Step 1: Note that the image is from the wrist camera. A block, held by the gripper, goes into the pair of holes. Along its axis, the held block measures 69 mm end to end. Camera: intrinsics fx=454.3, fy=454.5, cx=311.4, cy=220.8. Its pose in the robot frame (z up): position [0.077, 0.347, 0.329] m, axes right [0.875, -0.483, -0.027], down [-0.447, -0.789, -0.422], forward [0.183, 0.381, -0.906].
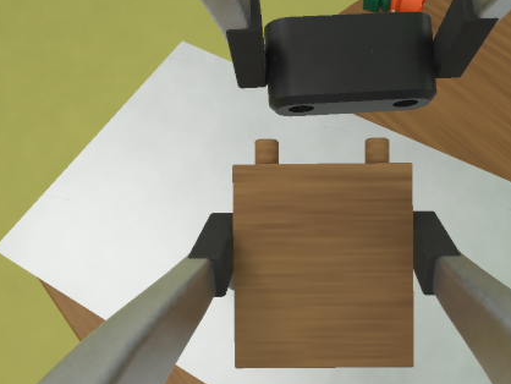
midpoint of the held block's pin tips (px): (321, 139)
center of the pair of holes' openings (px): (353, 106)
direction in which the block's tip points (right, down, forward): [-0.01, -1.00, -0.01]
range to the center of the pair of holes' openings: 15.4 cm
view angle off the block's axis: 80°
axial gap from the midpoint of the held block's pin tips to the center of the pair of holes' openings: 11.7 mm
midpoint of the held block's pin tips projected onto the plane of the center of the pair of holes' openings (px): (319, 102)
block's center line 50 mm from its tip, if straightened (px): (332, 300)
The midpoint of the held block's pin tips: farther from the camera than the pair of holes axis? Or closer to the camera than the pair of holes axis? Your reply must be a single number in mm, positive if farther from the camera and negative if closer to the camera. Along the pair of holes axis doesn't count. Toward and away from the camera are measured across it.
-7.9
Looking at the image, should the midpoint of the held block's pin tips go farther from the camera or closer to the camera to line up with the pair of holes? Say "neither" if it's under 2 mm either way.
farther
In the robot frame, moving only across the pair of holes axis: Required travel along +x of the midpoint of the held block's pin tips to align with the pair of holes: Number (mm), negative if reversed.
11.6
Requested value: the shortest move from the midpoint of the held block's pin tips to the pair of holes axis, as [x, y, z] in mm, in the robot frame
[11.6, -2.3, -6.5]
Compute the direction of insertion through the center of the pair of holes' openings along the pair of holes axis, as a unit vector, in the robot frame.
[0.39, 0.83, 0.40]
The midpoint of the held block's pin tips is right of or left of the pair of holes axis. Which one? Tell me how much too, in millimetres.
left, 10.9 mm
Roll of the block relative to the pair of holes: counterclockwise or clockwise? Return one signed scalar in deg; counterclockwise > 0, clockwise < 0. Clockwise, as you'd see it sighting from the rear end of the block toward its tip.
4
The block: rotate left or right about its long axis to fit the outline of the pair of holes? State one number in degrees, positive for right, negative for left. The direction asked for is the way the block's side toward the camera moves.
4
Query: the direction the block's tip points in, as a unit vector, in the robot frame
[0.44, 0.79, 0.43]
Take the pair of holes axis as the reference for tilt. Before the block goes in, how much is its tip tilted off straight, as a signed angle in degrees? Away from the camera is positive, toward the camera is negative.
-2°
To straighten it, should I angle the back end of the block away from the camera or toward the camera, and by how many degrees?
Toward the camera, 2 degrees
